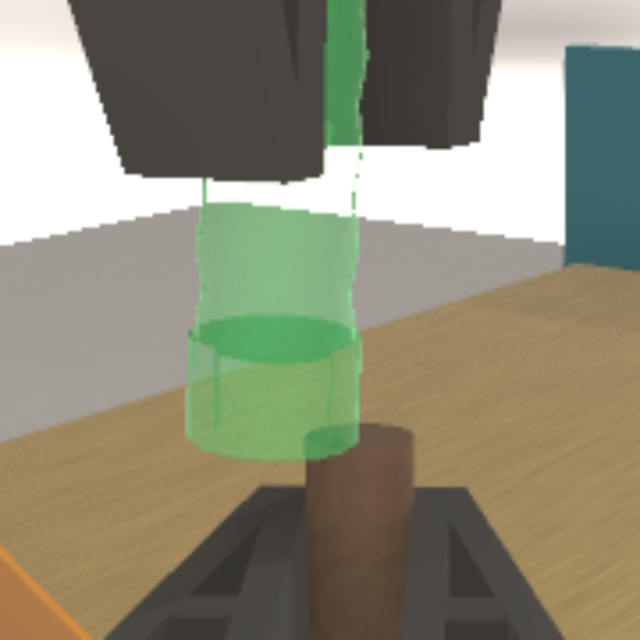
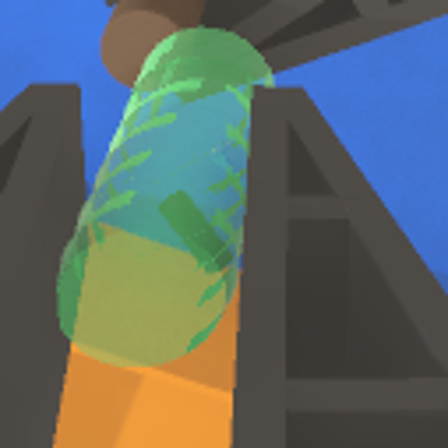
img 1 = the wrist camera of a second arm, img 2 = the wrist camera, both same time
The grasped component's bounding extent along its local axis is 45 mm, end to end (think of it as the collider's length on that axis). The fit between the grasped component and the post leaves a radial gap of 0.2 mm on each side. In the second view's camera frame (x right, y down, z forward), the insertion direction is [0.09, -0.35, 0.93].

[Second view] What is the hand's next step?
Swing the grasped component's back end 3.4° away from the viewer, pivoting on its leading end. Move the grasped component 0.79 cm to the left and 0.18 cm toward the viewer. Then guide it straight on.
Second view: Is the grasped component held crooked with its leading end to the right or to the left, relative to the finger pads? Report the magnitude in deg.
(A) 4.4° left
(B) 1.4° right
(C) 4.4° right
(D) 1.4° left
C
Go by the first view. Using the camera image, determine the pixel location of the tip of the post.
x=359, y=436
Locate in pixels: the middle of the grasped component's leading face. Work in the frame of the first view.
x=272, y=438
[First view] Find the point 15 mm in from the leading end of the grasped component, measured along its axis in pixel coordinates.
x=276, y=268
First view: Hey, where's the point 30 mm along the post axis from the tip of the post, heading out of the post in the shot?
x=355, y=95
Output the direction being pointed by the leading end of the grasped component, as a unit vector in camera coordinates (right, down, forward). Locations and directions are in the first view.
[-0.06, 0.98, 0.20]
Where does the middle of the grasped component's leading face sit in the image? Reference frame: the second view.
x=207, y=89
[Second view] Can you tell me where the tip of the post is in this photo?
x=143, y=51
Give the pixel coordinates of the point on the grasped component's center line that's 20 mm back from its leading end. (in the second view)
x=181, y=169
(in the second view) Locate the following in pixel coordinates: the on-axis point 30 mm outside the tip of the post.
x=92, y=190
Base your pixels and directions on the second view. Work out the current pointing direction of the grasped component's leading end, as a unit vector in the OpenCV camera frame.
[0.10, -0.29, 0.95]
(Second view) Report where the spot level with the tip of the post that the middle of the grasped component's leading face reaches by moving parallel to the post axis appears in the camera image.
x=208, y=87
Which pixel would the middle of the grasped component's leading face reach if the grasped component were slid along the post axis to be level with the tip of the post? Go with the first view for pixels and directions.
x=272, y=445
